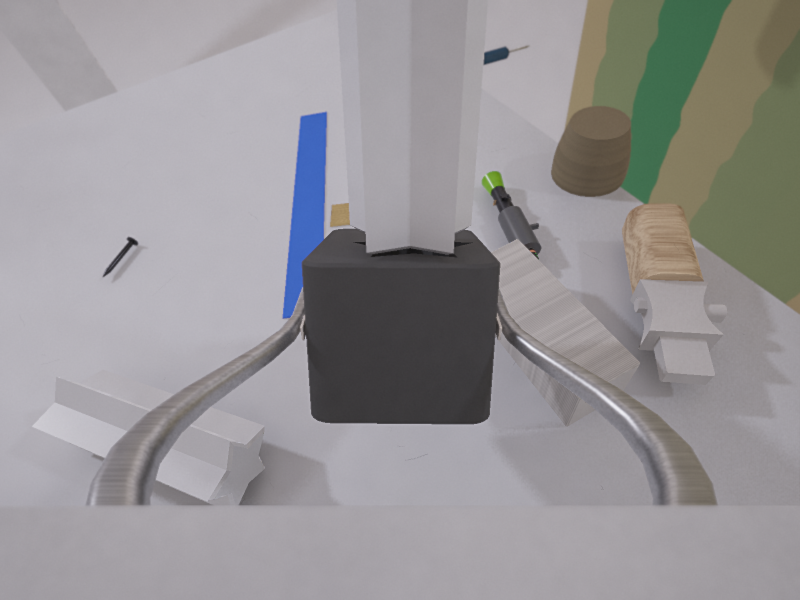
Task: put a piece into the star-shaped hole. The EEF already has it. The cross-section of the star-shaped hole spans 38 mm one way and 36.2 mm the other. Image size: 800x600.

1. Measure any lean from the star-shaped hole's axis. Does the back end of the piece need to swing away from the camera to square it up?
Yes

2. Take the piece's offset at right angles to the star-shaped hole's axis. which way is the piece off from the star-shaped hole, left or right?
left

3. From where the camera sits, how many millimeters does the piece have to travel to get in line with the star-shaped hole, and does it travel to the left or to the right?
0.9 mm, to the right

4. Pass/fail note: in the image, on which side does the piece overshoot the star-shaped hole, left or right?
Left

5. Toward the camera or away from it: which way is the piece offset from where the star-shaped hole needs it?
Toward
